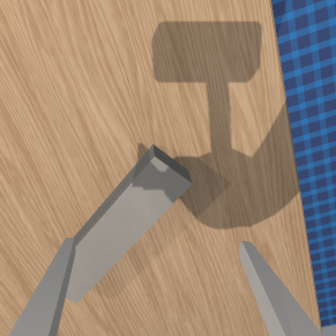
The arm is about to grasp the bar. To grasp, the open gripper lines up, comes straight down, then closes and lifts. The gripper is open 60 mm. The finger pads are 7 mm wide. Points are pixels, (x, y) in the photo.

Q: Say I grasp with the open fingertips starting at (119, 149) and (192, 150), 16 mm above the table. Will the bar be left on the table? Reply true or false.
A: true
